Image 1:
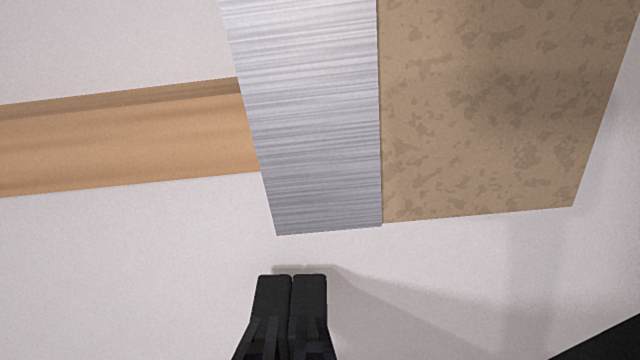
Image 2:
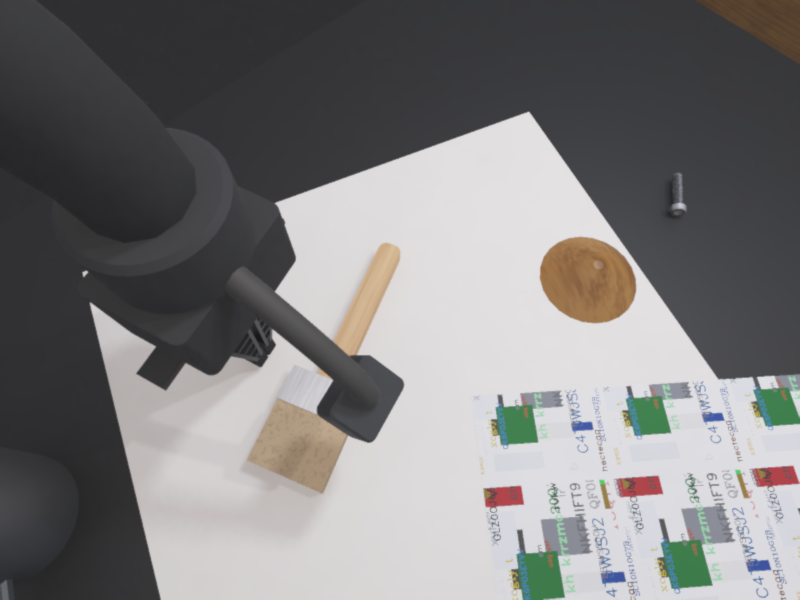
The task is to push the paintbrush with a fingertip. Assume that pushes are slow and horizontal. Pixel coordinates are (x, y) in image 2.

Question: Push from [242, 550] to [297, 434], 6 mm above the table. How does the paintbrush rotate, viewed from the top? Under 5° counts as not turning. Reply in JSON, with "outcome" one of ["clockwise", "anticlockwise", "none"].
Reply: {"outcome": "none"}
